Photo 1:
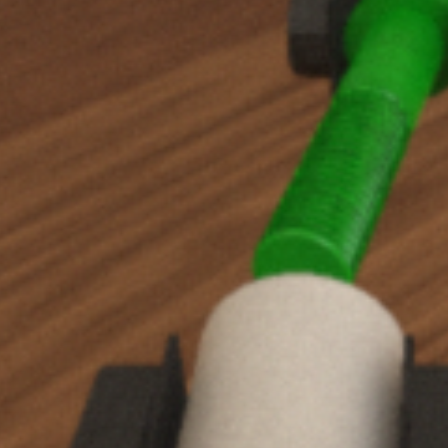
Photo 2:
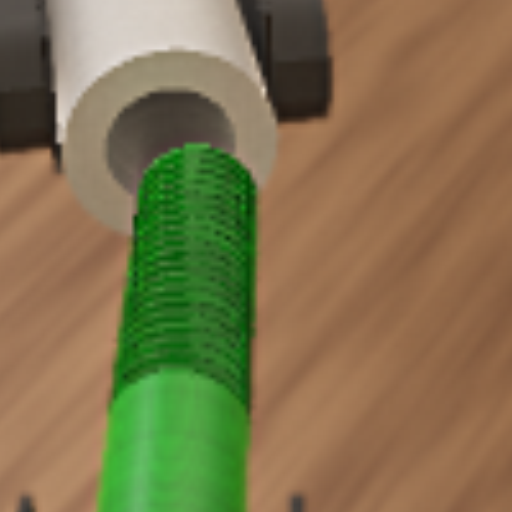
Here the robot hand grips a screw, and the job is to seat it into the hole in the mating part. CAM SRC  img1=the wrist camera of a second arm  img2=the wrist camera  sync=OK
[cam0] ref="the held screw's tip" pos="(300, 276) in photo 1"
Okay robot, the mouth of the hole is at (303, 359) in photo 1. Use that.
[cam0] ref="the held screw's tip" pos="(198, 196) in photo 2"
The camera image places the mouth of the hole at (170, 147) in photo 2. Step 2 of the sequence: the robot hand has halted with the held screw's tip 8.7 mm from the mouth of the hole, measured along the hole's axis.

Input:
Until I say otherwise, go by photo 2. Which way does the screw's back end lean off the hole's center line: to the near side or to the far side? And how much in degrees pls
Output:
0°

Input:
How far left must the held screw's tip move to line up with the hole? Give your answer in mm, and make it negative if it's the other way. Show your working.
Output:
Tip at (198, 196), hole at (170, 147)
Gap along the axis ≈ 8.7 mm
Pushed straight in, it lands at (183, 133)
Its miss has a component of 15.5 px right
Scale that way ≈ 14.78 px/mm
Offset = 15.5 / 14.78 = 1.0 mm
=> 1.0
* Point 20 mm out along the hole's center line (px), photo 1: (324, 204)
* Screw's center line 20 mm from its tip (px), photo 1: (358, 146)
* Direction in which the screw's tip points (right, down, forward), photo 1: [-0.16, 0.61, -0.78]
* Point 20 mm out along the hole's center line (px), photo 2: (206, 304)
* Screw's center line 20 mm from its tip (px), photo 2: (182, 383)
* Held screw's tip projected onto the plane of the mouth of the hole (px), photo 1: (289, 348)
